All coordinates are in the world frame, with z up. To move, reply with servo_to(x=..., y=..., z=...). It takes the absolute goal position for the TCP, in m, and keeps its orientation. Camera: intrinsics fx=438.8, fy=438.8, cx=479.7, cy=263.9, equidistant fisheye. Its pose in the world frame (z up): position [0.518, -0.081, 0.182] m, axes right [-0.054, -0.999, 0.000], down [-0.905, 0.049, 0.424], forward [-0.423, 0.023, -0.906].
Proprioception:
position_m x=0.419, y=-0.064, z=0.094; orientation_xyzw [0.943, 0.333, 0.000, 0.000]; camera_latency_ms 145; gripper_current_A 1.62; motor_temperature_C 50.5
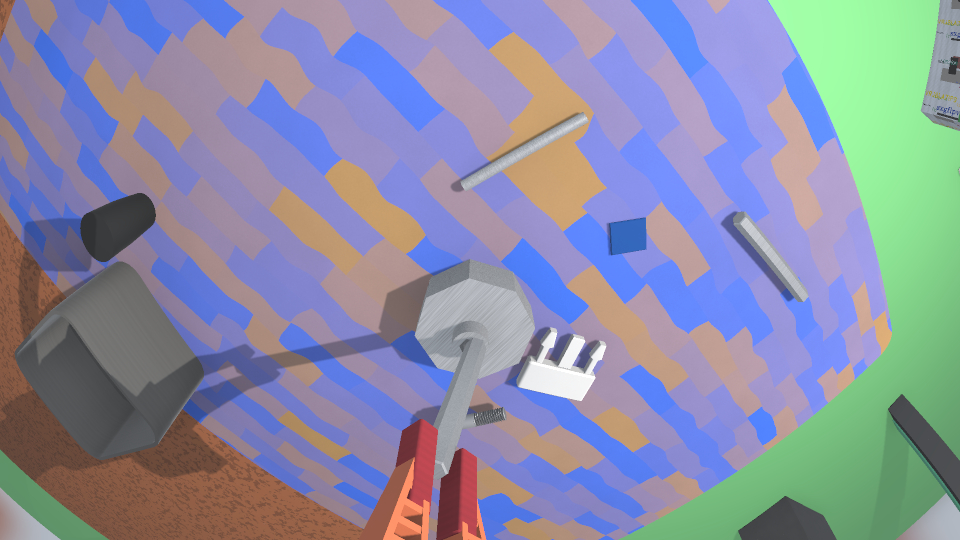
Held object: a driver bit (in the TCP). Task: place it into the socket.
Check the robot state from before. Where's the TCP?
x=0.419, y=-0.064, z=0.094
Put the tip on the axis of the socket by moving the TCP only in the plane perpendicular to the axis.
servo_to(x=0.417, y=-0.061, z=0.094)
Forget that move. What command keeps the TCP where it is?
servo_to(x=0.419, y=-0.064, z=0.094)
